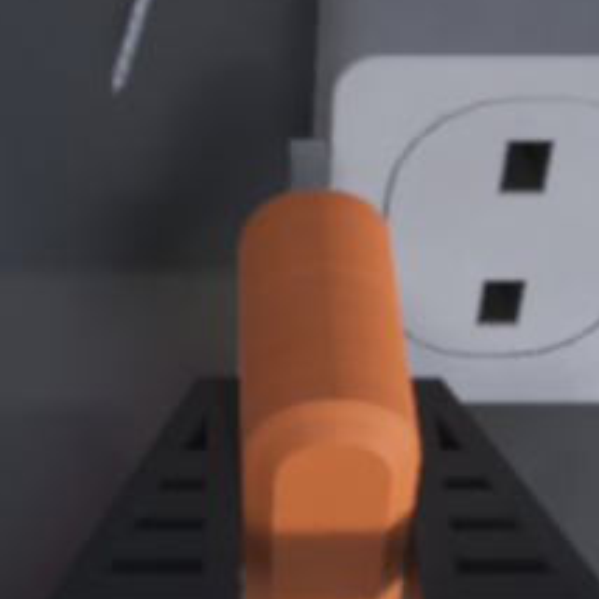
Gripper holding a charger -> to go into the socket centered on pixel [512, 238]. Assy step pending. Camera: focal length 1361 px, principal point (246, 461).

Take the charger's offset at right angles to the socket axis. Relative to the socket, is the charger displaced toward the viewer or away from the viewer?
Toward the viewer

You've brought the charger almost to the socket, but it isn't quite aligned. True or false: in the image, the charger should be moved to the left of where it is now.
False

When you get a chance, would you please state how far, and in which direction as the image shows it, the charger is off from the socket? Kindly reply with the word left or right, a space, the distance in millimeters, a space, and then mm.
left 26 mm
